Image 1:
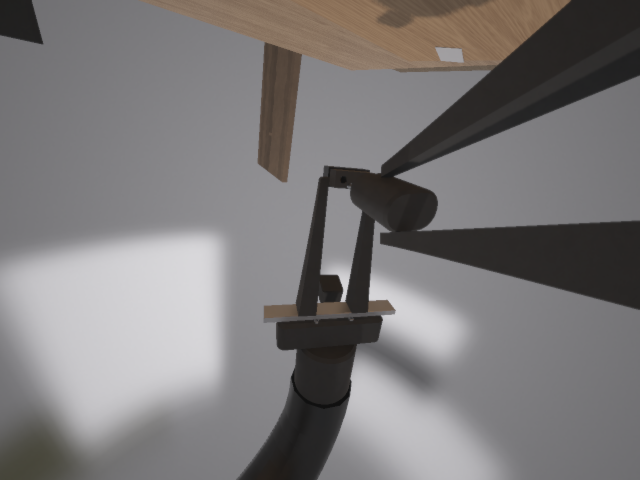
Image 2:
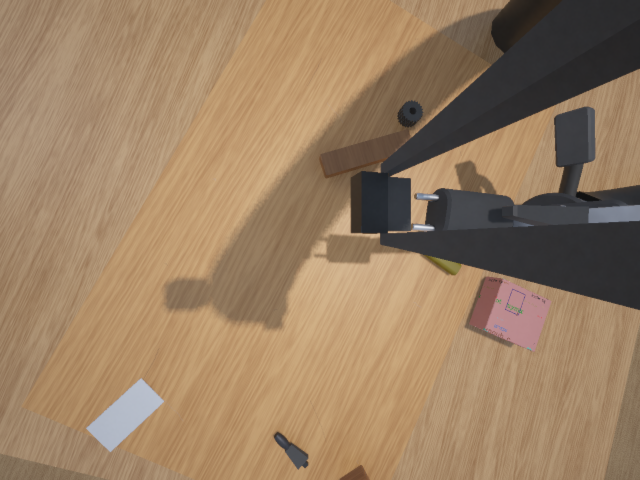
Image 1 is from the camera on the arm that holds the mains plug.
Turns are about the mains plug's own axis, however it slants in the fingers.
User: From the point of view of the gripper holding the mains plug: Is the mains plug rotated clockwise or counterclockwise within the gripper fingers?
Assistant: counterclockwise
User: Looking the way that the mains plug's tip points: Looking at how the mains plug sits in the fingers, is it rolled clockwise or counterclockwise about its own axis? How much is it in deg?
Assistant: 7.8° counterclockwise
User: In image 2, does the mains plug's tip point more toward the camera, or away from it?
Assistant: toward
